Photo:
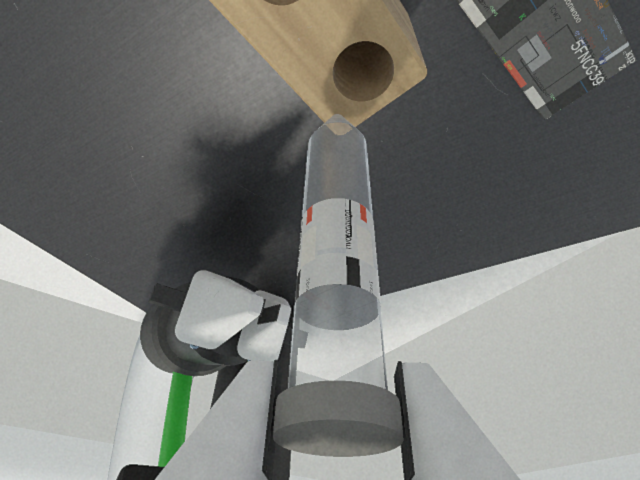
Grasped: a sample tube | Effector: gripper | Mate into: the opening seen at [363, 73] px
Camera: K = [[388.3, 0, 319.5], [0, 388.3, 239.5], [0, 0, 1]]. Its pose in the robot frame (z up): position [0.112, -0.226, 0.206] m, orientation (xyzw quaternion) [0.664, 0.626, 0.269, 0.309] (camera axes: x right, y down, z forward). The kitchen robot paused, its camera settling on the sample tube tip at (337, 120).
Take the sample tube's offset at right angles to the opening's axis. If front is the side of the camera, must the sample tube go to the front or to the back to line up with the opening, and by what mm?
To the front, 17.0 mm.

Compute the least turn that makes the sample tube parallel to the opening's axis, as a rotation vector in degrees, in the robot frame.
[0, 0, 0]

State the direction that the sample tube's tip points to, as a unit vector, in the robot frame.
[0.00, 0.00, -1.00]

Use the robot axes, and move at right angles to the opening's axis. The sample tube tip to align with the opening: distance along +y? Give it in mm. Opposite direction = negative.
10.7

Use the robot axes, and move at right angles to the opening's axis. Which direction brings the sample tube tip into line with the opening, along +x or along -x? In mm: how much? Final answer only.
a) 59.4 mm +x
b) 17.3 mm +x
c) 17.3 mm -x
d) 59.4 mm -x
c

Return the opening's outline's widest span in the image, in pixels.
63 px

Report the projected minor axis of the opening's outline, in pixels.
59 px

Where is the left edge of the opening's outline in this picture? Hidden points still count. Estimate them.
(332, 75)

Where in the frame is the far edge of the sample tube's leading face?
(337, 126)

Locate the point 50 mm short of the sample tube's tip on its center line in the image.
(337, 202)

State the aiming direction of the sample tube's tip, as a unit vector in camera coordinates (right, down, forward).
[0.03, -0.75, 0.67]

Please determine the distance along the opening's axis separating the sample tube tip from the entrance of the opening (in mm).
3.7 mm

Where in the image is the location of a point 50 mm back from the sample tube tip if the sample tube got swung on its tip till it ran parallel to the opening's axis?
(337, 203)

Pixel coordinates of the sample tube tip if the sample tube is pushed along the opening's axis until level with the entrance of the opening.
(337, 115)
